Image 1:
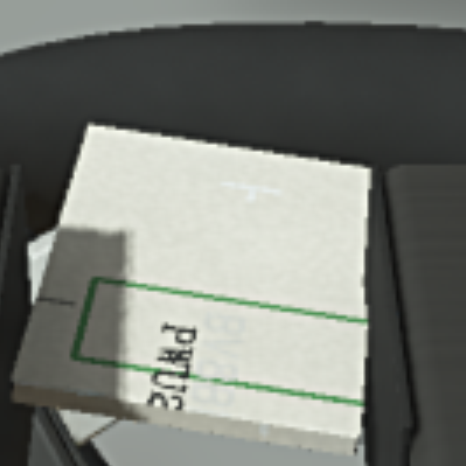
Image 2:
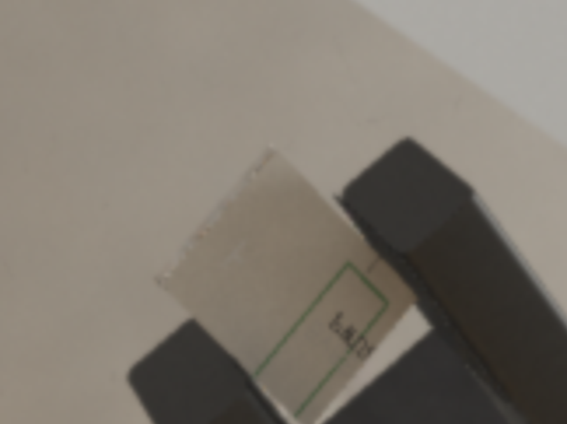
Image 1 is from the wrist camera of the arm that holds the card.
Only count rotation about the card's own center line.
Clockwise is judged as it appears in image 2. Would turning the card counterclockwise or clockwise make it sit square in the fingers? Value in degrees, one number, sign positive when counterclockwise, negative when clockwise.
-6
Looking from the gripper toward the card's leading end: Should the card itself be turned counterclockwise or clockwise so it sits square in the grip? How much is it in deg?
6° counterclockwise
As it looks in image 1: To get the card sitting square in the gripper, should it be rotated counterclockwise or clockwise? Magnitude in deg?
6° counterclockwise
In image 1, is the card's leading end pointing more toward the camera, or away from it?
away
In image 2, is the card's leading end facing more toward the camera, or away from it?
toward
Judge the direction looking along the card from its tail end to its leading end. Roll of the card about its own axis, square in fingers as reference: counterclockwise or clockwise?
clockwise
